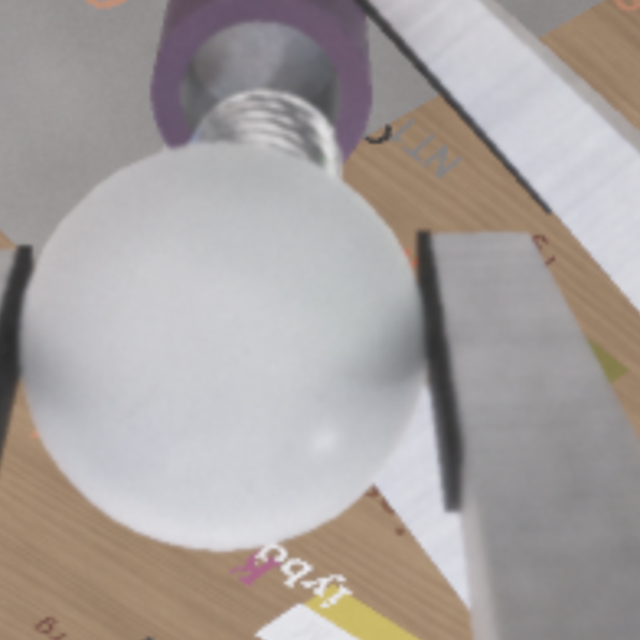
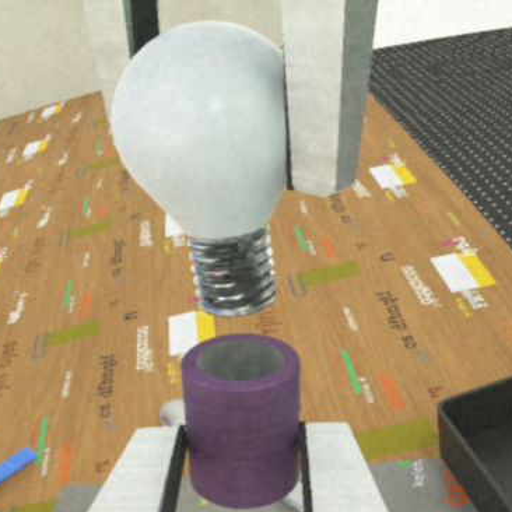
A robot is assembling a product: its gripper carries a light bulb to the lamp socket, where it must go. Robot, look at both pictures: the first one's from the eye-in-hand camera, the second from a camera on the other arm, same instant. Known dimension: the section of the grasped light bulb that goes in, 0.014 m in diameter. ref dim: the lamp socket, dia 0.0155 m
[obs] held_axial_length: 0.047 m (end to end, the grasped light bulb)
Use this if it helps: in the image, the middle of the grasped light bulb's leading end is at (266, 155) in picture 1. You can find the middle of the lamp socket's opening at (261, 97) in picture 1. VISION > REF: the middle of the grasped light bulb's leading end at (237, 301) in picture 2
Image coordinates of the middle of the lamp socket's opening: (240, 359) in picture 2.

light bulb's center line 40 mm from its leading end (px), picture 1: (209, 405)
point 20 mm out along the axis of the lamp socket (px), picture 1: (255, 185)
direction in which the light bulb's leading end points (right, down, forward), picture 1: [0.15, -0.46, 0.88]
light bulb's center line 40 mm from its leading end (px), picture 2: (203, 69)
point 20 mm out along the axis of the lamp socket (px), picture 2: (235, 255)
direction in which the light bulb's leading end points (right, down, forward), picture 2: [0.14, 0.86, 0.49]
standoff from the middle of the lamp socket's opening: 11.9 mm
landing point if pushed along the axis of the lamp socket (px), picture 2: (240, 362)
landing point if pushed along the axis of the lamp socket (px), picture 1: (269, 104)
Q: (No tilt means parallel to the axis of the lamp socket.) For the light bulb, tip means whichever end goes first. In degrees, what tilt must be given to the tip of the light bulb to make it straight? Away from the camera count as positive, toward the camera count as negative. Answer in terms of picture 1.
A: +3°
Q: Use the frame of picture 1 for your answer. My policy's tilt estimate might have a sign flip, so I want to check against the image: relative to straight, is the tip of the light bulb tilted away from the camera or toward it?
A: The tip is tilted toward the camera.
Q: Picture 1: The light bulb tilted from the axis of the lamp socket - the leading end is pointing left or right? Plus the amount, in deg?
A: right, 5 degrees
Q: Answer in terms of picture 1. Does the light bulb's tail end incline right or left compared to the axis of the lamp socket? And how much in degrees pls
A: left, 5 degrees
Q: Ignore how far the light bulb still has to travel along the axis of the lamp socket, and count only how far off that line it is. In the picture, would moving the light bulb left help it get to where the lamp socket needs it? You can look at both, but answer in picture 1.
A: Yes
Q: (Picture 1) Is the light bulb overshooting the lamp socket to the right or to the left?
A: right
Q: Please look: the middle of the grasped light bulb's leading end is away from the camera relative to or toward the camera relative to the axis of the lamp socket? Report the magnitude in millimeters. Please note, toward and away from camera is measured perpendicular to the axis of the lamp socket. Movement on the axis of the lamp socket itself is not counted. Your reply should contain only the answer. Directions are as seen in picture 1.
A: away, 0.7 mm
